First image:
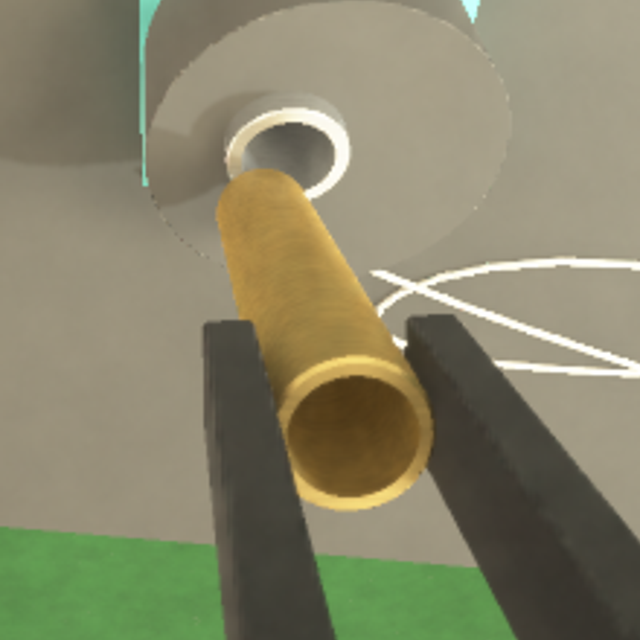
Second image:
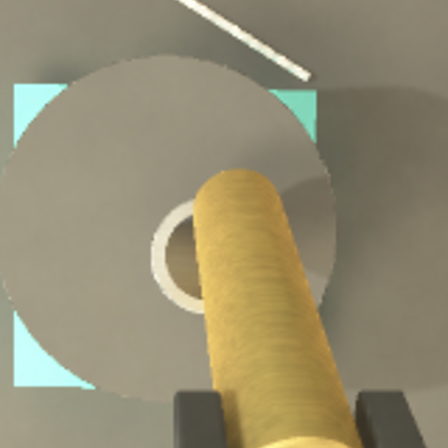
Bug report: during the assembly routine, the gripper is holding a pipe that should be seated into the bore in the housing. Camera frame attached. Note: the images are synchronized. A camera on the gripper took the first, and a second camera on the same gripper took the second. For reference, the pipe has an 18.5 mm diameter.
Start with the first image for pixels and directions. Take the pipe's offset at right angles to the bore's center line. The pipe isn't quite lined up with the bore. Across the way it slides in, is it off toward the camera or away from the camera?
away
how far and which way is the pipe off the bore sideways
6.9 mm left
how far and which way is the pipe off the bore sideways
6.9 mm left
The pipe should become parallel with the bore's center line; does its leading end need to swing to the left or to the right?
right
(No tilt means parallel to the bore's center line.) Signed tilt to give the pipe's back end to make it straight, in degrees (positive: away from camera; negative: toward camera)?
+27°
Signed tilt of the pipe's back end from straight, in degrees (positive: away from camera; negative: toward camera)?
-27°
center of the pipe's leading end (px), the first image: [262, 213]
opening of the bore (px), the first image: [288, 159]
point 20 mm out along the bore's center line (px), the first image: [301, 229]
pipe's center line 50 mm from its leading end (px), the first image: [298, 302]
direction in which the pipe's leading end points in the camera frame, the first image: [-0.02, -0.23, 0.97]
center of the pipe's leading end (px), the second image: [236, 211]
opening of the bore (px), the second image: [209, 255]
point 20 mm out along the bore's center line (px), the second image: [216, 252]
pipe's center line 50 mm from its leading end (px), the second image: [264, 334]
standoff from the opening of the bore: 0.0058 m
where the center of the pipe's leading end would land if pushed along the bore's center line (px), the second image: [234, 213]
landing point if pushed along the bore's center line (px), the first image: [259, 193]
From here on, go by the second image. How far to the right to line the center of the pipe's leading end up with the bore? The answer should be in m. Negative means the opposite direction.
-0.0053
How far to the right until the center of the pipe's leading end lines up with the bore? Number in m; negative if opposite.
-0.0053
